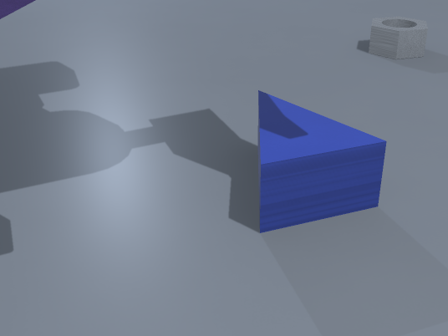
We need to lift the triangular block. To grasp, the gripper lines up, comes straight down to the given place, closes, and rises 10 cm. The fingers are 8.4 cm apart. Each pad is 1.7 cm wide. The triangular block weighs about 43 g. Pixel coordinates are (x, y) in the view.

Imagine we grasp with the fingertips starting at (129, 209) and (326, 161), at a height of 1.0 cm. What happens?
A finger hits the triangular block on the way in.
